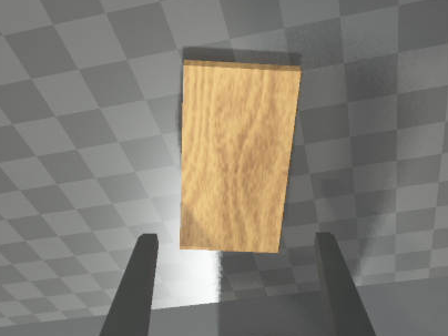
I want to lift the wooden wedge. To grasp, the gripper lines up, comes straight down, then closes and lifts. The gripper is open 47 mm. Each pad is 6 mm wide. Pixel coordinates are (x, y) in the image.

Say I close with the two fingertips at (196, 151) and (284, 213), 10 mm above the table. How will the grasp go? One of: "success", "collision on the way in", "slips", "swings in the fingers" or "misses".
collision on the way in
